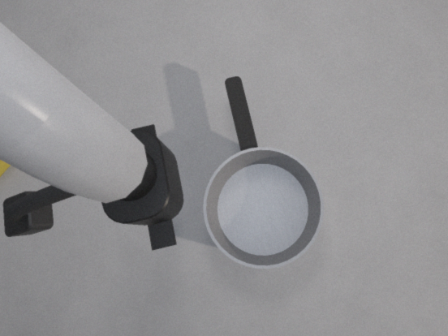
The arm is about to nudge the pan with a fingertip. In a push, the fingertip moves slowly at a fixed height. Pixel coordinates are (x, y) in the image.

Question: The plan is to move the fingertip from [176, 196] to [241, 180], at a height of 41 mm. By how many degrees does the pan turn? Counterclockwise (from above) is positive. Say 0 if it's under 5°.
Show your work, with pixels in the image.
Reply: In the image, it goes mostly right.
The center of mass is at [261, 202].
The push's line passes above the center of mass.
Pushing right, above the center of mass, turns it clockwise.
Answer: -16
